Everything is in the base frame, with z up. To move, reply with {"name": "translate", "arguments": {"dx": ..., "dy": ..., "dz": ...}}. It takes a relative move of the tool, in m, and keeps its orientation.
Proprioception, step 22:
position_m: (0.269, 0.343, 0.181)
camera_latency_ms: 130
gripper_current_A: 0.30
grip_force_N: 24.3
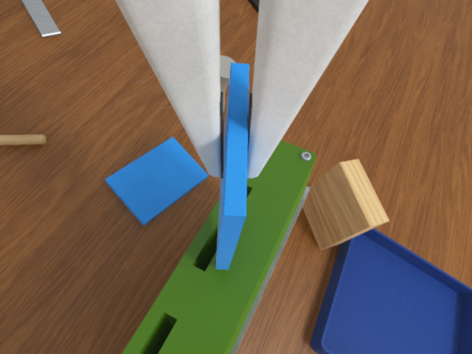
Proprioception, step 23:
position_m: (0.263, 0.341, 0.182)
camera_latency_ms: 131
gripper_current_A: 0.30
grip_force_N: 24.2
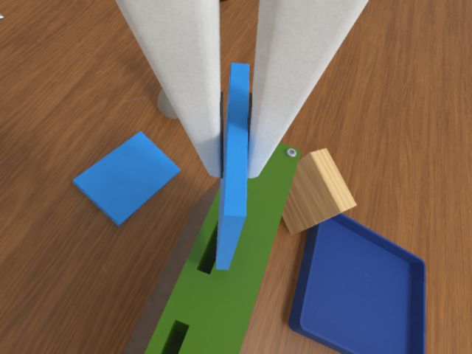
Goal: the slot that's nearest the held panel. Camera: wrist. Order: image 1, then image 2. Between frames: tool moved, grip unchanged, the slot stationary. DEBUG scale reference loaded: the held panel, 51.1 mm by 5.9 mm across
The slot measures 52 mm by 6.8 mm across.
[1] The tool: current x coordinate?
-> 0.263 m
